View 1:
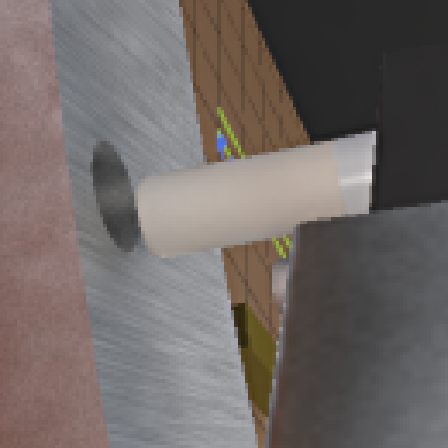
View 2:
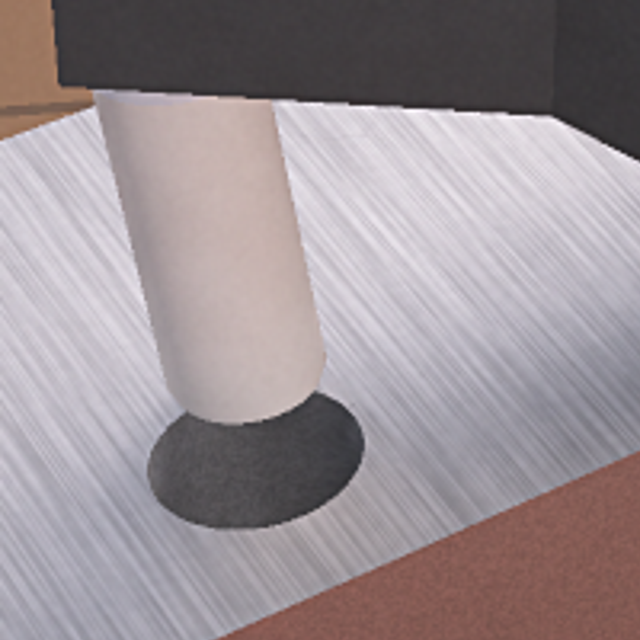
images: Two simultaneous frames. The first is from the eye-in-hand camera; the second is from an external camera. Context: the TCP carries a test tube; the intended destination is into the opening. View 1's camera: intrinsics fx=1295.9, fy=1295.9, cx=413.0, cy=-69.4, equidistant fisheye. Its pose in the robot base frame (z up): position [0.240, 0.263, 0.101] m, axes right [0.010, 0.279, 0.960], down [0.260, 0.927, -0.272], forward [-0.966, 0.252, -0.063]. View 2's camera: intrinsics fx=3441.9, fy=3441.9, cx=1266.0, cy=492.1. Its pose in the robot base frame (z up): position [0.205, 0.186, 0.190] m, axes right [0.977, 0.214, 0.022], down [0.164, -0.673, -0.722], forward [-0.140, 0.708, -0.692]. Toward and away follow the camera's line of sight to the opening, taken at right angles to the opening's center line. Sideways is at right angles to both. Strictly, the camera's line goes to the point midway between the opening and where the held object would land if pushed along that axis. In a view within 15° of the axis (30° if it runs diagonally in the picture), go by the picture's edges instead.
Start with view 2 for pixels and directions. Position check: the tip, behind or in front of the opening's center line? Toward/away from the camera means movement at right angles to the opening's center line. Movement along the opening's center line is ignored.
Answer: Behind

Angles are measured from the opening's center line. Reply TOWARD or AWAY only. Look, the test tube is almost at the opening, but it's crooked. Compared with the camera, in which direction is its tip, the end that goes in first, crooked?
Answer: TOWARD
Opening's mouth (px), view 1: (115,196)
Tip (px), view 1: (148,218)
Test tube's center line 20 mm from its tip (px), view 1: (332,183)
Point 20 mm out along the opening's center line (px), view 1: (298,150)
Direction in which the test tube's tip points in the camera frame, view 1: [-0.98, 0.20, 0.00]
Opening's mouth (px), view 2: (256,456)
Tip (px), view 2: (249,381)
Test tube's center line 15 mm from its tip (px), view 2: (197,158)
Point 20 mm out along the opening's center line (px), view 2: (187,177)
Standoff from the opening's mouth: 2 mm
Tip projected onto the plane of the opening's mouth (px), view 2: (254,403)
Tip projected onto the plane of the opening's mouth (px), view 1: (133,221)

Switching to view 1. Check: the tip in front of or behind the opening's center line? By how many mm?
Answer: Behind, 3 mm

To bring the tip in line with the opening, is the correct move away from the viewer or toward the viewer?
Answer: Toward

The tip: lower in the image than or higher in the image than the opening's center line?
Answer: Lower

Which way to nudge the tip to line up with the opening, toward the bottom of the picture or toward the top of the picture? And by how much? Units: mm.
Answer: Up, 3 mm

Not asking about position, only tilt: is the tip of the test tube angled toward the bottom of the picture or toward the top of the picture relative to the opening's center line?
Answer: Up

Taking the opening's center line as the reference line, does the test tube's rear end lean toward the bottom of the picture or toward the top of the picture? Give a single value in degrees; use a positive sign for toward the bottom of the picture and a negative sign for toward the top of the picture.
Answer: 4
